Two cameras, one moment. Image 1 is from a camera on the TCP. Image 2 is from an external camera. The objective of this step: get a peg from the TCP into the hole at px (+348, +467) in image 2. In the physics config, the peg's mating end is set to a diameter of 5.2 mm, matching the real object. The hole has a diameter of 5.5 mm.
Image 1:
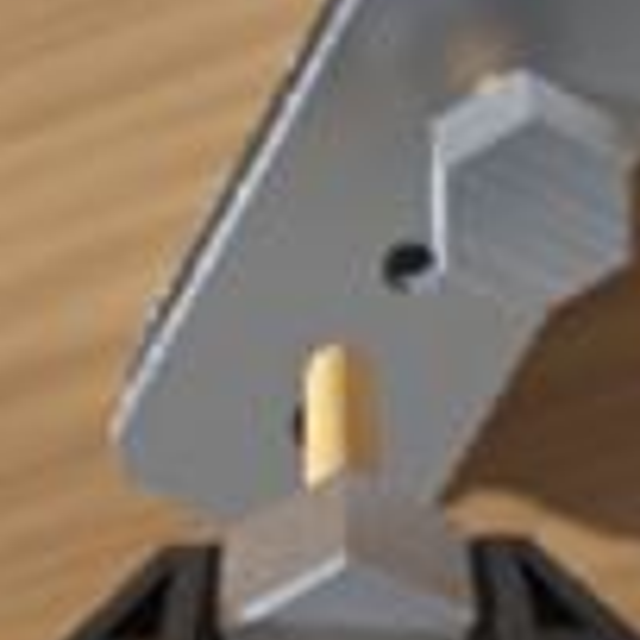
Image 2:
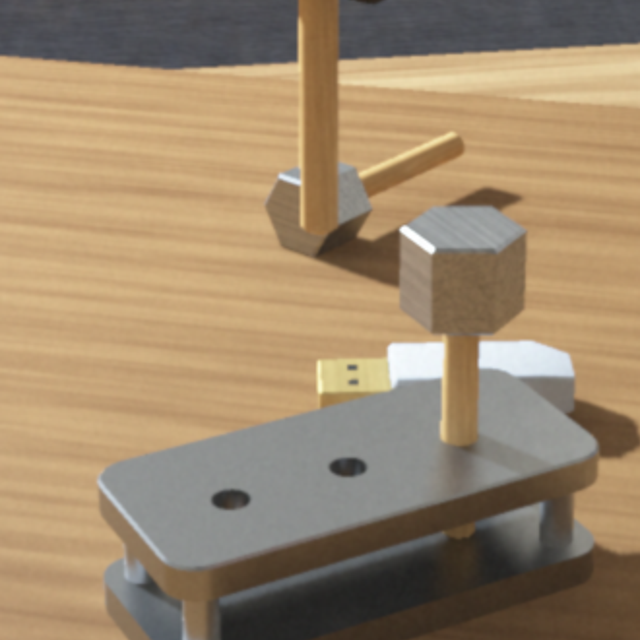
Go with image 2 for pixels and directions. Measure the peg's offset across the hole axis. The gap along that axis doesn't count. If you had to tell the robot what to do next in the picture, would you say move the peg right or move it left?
I'd say move it right.
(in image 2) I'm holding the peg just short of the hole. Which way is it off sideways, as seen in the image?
Left.
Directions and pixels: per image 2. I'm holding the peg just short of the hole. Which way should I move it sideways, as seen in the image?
Right.
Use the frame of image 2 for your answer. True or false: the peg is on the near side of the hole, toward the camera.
False
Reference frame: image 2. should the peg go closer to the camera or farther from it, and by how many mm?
closer to the camera, 6.4 mm
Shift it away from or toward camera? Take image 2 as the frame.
Toward
